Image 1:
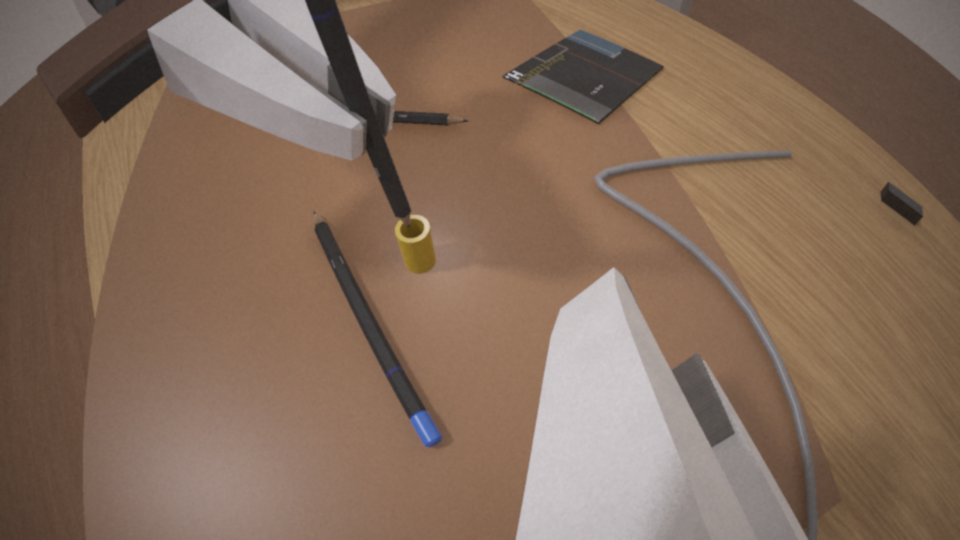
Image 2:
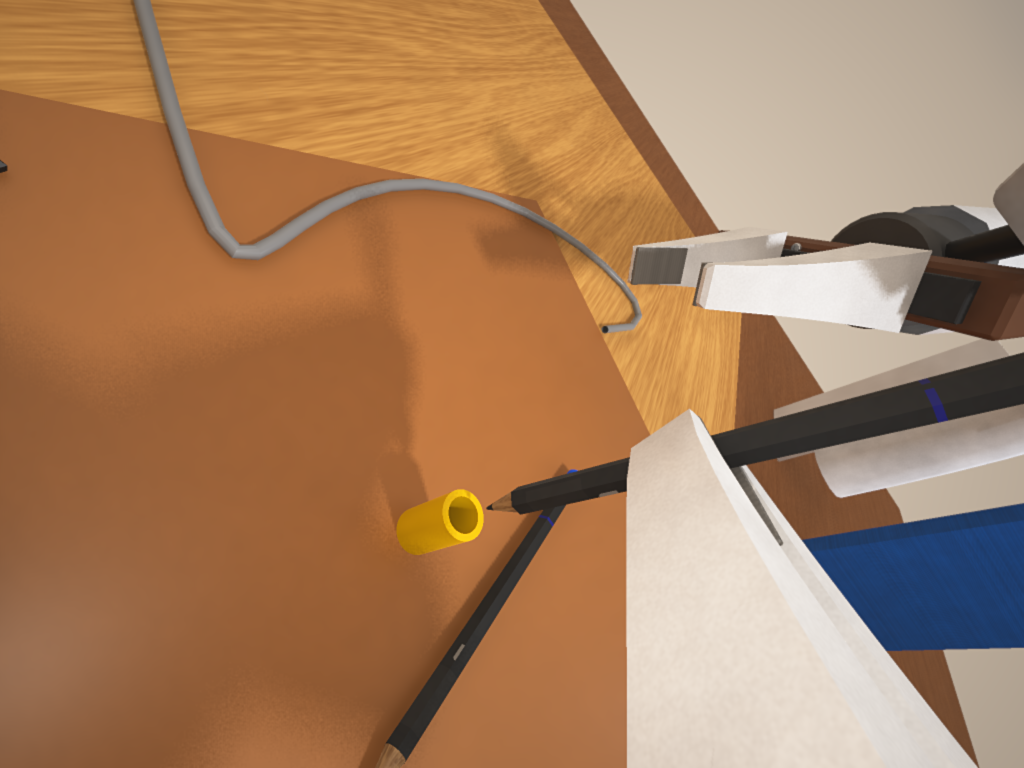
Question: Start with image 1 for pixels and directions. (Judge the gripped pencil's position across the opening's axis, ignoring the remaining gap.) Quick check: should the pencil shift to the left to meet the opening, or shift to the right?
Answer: It should shift to the right.
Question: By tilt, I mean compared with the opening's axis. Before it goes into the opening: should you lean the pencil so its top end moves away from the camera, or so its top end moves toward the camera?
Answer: away
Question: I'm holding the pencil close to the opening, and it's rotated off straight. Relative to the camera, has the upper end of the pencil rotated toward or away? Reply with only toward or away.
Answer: toward
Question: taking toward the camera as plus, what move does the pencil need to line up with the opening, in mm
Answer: -4.1 mm
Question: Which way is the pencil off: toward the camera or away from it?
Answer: Toward the camera, 4.1 mm.
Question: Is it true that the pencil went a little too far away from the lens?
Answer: No
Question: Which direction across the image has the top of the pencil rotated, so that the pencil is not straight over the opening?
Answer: Left
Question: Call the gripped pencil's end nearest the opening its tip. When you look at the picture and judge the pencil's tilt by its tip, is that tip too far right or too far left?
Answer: The tip is too far right.
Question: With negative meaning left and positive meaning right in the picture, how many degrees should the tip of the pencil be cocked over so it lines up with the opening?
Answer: -5°
